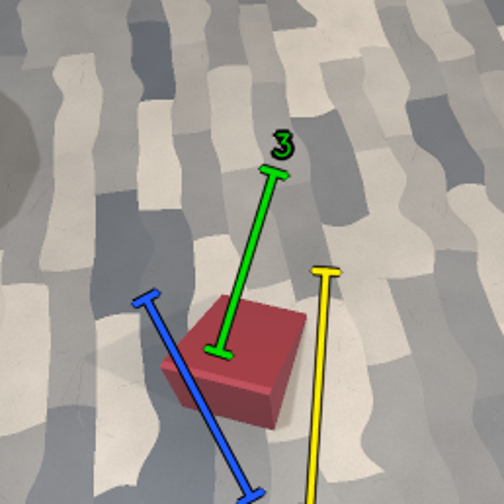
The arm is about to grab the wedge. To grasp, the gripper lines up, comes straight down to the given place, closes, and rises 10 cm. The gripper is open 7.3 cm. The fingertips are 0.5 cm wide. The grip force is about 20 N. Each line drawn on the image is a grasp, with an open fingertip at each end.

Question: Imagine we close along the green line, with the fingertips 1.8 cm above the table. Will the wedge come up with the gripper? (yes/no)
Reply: no
